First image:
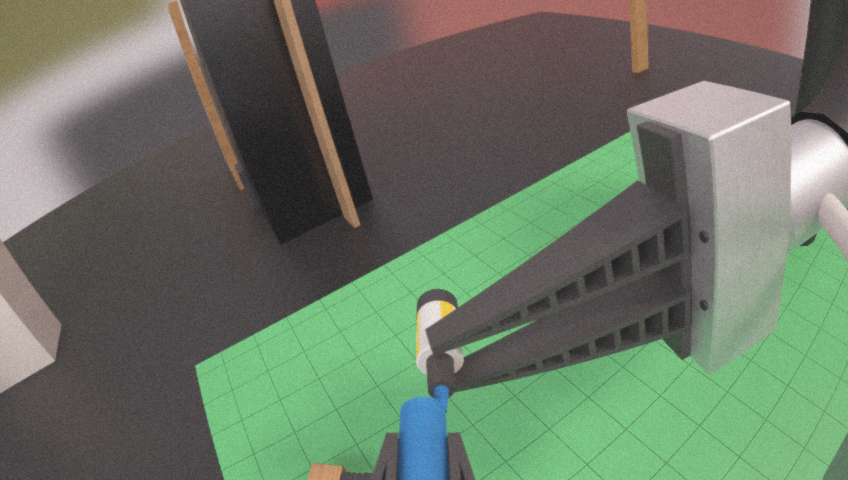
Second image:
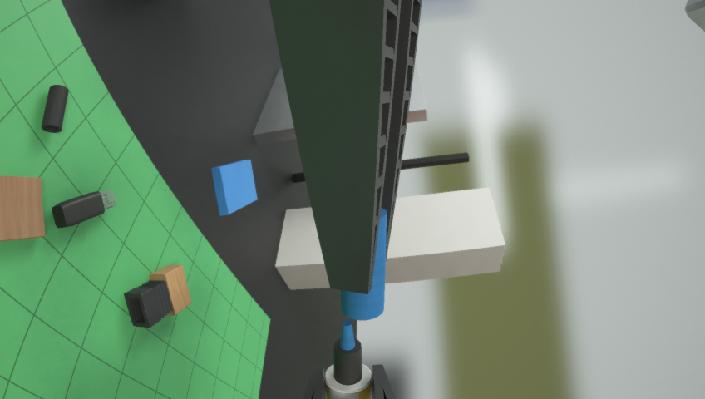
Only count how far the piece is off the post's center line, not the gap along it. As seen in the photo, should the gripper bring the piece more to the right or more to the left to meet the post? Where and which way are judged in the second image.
It should bring it more to the left.
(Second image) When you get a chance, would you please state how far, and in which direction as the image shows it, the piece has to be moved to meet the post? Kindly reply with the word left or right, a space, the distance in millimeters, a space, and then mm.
left 5 mm
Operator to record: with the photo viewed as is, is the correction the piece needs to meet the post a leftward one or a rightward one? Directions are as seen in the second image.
Leftward
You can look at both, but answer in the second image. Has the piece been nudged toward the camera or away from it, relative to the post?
Away from it
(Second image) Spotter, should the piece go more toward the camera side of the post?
Yes
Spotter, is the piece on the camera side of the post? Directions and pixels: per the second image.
No
